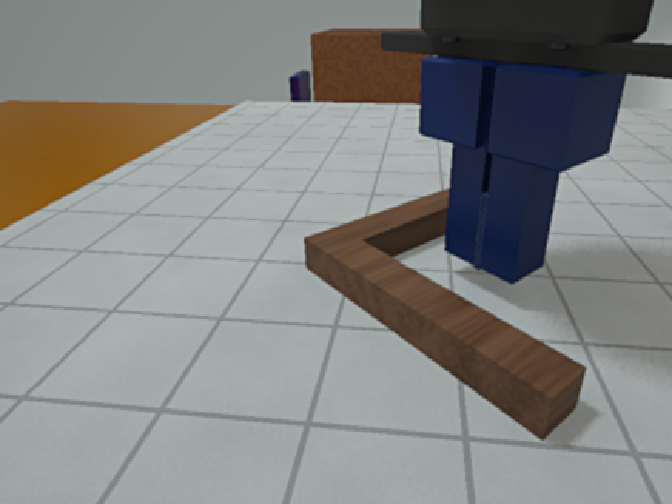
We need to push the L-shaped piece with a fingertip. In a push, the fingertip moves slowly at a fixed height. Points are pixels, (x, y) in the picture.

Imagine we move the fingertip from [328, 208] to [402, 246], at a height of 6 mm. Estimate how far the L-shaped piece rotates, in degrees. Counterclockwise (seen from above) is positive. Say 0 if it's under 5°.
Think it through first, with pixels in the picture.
In the picture, it goes mostly right.
The center of mass is at [421, 257].
The push's line passes through the center of mass.
Pushing right, through the center of mass, slides it with almost no turn.
Answer: 0
